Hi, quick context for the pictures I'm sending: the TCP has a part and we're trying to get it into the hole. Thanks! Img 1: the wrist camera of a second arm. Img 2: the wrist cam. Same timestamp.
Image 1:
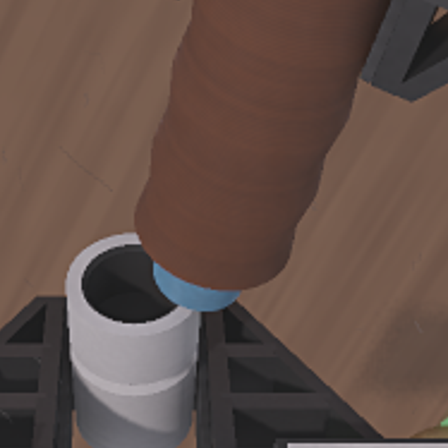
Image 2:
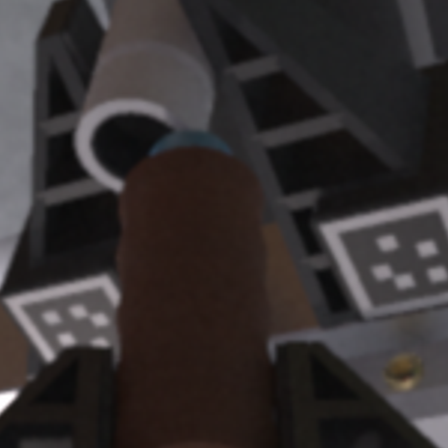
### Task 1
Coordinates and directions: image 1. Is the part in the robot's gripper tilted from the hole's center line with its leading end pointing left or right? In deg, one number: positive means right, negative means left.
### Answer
-10
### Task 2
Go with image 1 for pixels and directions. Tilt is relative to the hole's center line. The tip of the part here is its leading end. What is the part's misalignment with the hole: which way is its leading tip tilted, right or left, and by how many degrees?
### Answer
Left, 10 degrees
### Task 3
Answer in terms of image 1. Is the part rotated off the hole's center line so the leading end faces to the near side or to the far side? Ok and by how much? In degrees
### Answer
0 deg
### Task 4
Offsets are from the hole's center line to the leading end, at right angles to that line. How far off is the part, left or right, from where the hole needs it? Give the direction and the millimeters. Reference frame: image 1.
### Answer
6 mm right
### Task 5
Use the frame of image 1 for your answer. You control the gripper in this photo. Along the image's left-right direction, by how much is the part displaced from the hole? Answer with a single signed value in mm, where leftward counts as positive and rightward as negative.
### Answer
-6 mm
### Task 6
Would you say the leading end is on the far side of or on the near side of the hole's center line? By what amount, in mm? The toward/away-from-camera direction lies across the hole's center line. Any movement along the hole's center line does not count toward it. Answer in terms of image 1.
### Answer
1 mm to the near side
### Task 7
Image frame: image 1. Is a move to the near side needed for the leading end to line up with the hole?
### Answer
No
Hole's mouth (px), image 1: (134, 283)
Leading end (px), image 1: (197, 277)
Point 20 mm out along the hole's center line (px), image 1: (134, 128)
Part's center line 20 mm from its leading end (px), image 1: (249, 121)
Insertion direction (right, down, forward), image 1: [0.00, 0.61, 0.79]
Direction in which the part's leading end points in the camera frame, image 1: [-0.18, 0.59, 0.78]
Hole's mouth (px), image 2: (137, 149)
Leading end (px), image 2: (190, 162)
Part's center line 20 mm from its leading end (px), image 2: (193, 292)
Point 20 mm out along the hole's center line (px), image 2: (103, 284)
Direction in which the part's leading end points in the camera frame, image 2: [-0.02, -0.77, 0.63]
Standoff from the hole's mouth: 2 mm
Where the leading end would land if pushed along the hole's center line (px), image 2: (194, 146)
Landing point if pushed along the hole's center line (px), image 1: (196, 294)
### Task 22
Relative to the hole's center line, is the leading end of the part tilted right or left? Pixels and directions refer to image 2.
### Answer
Left
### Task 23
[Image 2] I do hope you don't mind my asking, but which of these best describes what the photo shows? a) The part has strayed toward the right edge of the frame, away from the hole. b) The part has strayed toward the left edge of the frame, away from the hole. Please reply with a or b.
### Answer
a
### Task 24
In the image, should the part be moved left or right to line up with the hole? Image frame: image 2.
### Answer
Left
